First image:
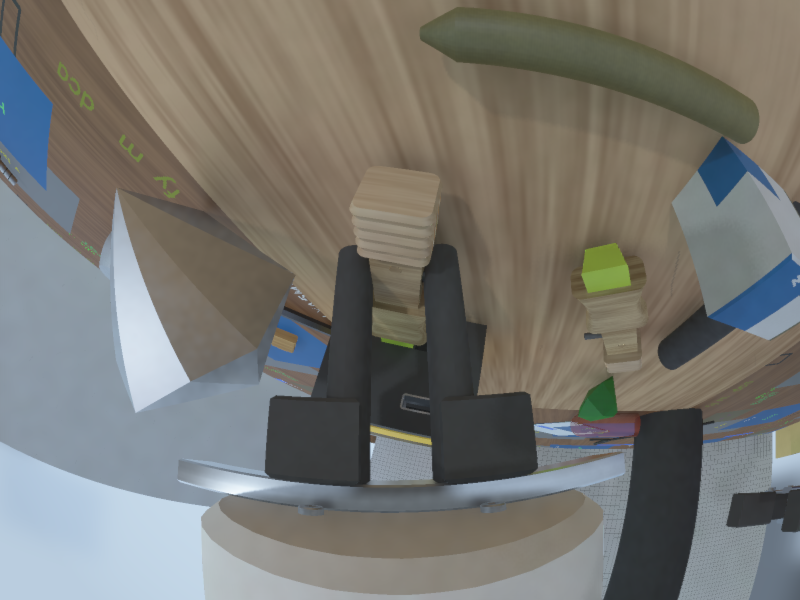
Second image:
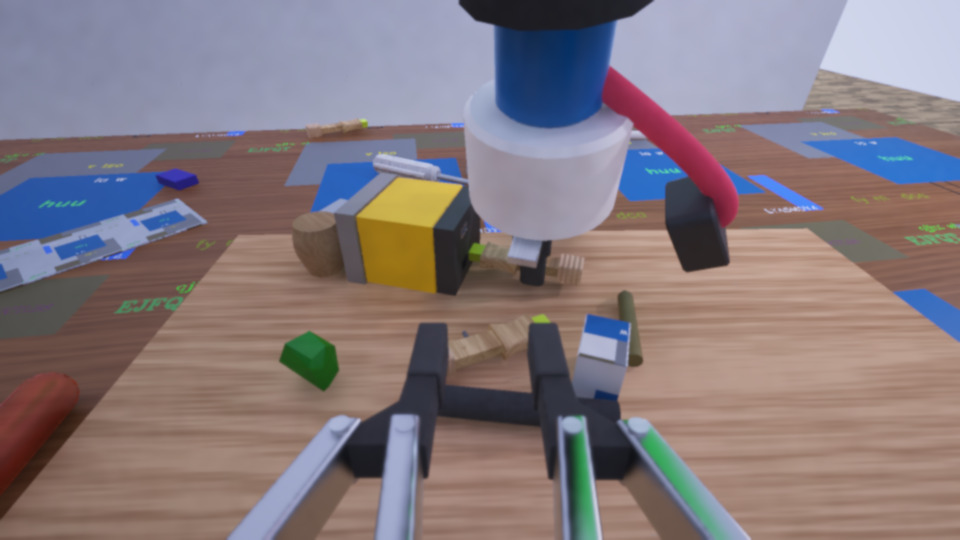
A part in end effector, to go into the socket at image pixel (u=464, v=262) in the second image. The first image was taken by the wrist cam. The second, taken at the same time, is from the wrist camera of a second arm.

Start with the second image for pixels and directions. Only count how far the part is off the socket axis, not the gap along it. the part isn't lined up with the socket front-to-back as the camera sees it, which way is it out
back, away from the camera
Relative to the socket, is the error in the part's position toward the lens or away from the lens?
Away from the lens
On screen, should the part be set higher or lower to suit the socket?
lower
